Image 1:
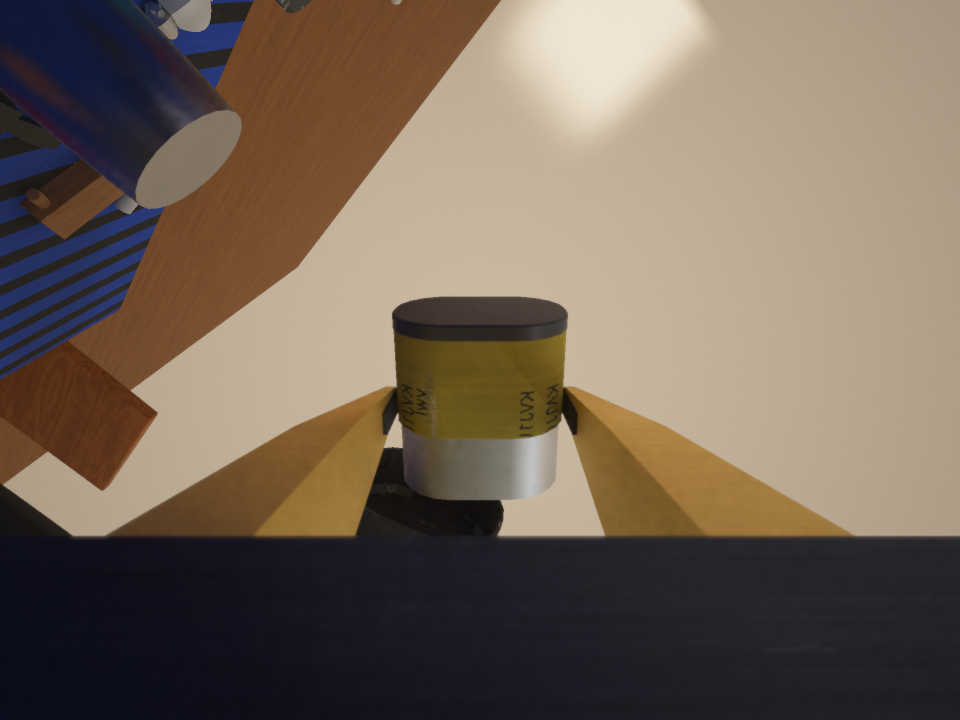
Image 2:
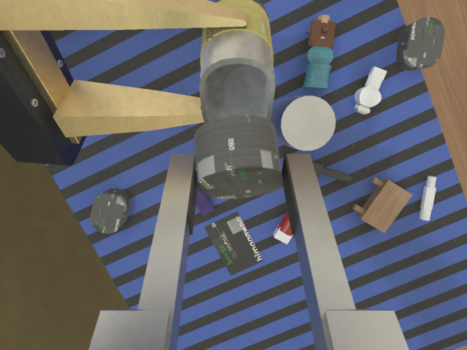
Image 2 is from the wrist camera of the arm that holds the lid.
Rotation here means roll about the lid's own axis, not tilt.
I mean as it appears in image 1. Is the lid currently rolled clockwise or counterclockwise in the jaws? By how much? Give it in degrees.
clockwise, 11 degrees
